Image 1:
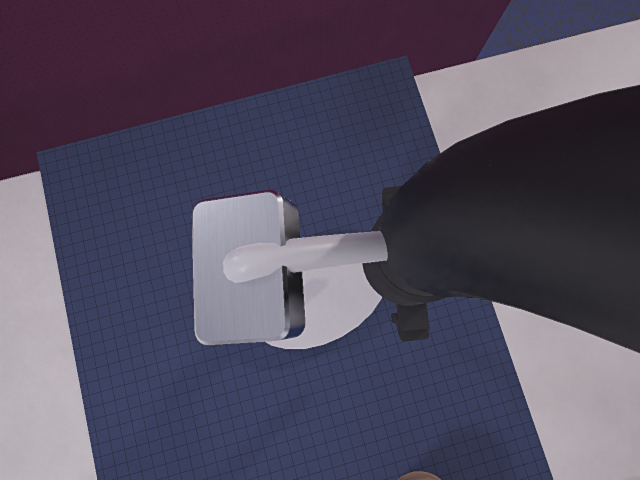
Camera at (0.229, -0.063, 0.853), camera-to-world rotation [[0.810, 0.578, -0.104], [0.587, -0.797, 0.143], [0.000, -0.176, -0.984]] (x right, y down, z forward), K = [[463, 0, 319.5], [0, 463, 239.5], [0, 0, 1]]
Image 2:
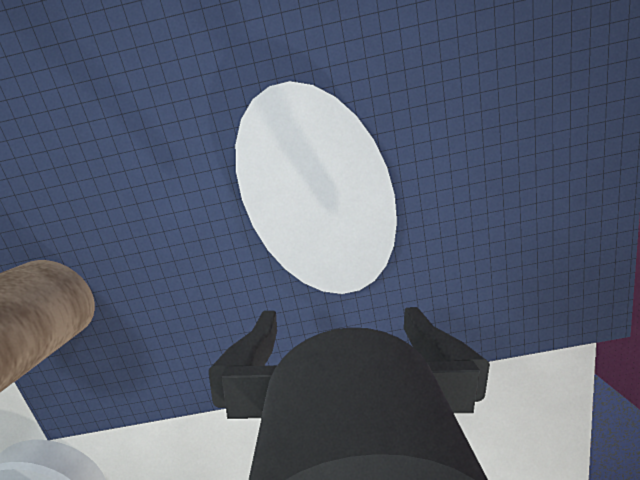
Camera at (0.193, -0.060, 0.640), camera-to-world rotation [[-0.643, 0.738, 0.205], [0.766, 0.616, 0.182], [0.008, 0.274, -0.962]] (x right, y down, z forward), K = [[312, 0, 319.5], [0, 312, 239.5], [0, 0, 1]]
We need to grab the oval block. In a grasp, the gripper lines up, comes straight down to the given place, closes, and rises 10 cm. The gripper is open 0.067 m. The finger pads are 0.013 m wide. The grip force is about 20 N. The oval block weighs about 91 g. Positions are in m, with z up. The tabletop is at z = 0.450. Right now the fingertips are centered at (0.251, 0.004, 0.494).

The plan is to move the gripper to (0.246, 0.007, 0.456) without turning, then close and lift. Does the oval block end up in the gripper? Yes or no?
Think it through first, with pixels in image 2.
Open fingertips: (291, 287) and (396, 285)
Their height above the table: 0.006 m
Way in: clear.
The fingers overlap it by 0.007 m from their tips.
They only catch its edge, so the first finger pushes it aside.
Answer: No

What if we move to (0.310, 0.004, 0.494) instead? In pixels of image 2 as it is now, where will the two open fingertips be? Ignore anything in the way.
(212, 393) and (331, 390)

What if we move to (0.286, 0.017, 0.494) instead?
(255, 377) and (376, 374)

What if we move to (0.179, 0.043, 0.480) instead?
(416, 258) and (539, 255)

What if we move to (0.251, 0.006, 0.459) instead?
(285, 293) and (390, 291)

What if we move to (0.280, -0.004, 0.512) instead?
(221, 373) and (359, 369)
